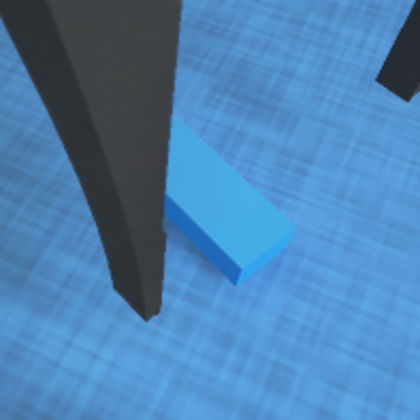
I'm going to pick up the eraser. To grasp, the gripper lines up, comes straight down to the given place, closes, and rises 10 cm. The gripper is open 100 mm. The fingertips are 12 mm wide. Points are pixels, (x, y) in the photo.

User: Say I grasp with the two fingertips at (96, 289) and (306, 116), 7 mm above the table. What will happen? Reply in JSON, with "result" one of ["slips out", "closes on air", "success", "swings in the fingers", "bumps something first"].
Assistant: {"result": "success"}
